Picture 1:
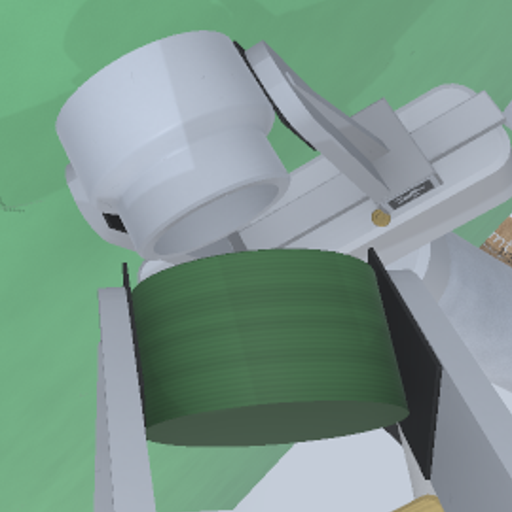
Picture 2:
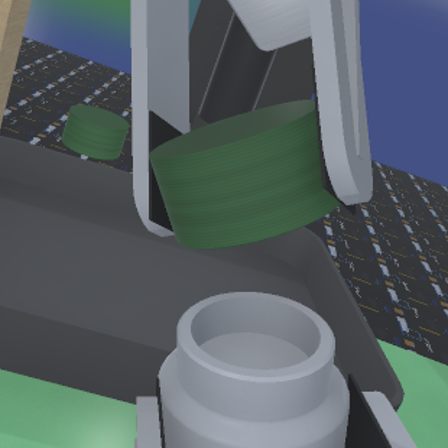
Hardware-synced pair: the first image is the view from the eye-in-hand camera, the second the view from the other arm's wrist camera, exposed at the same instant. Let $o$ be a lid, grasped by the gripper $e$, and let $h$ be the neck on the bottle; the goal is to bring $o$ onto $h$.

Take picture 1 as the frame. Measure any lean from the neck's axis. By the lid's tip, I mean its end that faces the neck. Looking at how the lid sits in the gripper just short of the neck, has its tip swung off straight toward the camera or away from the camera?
Its tip has swung 8° away from the camera.
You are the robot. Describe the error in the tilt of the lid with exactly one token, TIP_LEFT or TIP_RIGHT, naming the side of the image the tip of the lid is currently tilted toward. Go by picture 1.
TIP_RIGHT
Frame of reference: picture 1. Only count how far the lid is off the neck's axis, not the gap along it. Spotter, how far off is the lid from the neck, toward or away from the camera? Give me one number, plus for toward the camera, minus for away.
+19.2 mm
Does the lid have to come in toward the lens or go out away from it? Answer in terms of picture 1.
out
